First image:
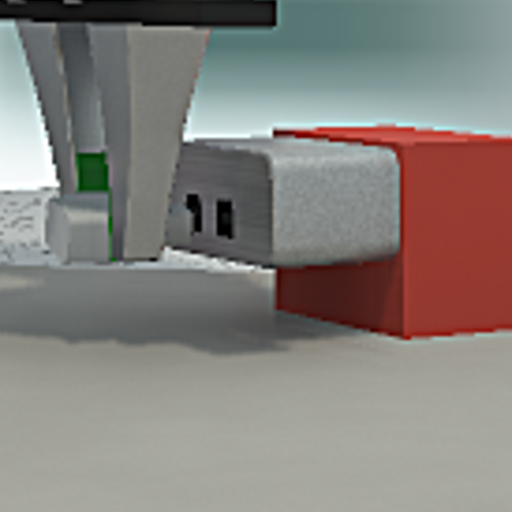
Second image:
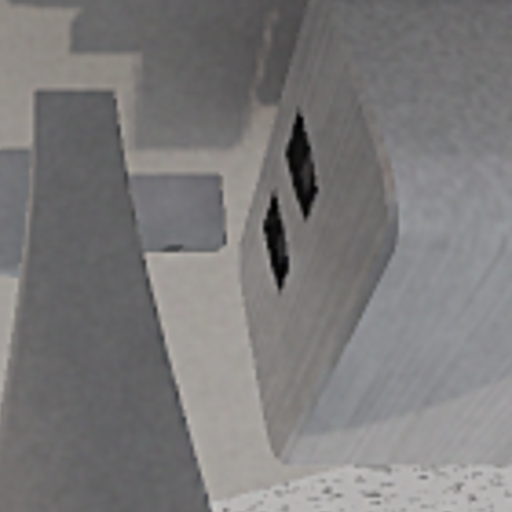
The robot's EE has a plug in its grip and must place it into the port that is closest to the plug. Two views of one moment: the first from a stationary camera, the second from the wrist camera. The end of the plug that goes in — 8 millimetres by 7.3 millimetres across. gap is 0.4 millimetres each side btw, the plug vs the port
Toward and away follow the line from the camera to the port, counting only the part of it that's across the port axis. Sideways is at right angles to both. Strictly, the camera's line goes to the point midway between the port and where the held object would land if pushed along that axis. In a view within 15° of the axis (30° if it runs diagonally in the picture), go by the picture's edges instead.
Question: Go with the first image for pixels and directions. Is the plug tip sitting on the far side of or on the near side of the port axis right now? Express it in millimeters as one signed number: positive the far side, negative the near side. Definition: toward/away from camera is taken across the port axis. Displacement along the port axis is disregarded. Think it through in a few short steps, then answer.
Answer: The first image: tip at (185, 223), port at (224, 218)
The second image: tip at (218, 213), port at (276, 243)
Let g be the gap along the axis, d the offset away from the first image's camera, and s the offset downward in the first image
s ≈ 0.6 mm
In the first image it looks 8.8 mm out along the axis: 0.91 g + 0.42 d = 8.8
In the second image it looks 6.3 mm out along the axis: 0.97 g - 0.2 d + 0.12 s = 6.3
Solving: g = 7.4 mm, d = 4.9 mm
Final answer: 4.9
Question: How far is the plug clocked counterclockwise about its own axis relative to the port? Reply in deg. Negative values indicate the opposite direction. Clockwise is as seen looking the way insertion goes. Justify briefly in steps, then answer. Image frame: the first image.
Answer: Across its tip, its midline runs from (183, 237) to (187, 208)
Matched to the port, that would run from (185, 239) to (185, 207)
So it's rolled about 19° clockwise
Final answer: -19
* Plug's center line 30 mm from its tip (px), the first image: (58, 230)
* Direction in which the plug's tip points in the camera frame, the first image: [0.81, -0.05, 0.59]
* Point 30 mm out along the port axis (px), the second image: (28, 243)
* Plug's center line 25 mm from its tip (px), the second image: (7, 213)
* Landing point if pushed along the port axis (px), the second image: (281, 213)
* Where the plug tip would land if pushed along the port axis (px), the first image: (215, 221)
